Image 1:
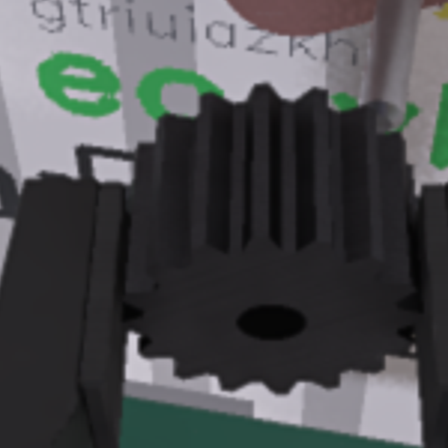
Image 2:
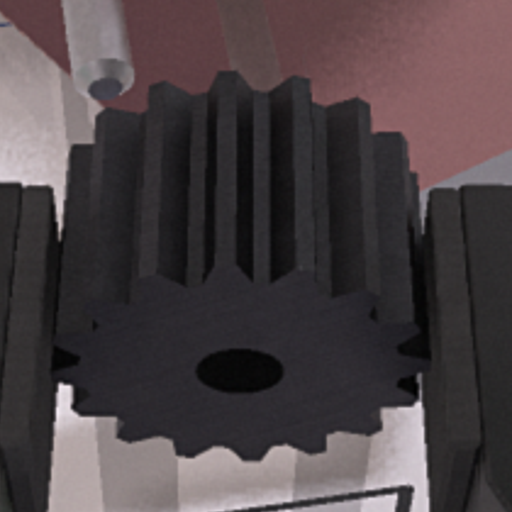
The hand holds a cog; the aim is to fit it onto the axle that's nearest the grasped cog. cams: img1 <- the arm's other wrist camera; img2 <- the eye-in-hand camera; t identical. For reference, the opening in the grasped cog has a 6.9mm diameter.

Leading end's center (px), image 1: x=272, y=174
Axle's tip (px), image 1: x=379, y=124
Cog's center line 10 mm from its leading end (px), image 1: x=272, y=253
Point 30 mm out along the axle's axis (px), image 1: x=339, y=359
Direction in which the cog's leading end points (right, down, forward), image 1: [0.00, -0.78, 0.63]
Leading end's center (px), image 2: x=241, y=184
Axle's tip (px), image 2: x=105, y=88
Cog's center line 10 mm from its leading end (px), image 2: x=240, y=283
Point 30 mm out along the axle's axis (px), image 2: x=151, y=386
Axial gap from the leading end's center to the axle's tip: 1.06 cm
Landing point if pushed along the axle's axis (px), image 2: x=221, y=90
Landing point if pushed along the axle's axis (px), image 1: x=289, y=99

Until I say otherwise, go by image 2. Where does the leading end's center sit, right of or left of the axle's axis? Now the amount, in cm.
0.99 cm right

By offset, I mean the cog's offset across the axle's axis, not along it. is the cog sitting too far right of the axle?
yes

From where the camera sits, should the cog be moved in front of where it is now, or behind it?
in front

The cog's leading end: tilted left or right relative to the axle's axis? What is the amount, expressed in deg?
9.8 degrees right
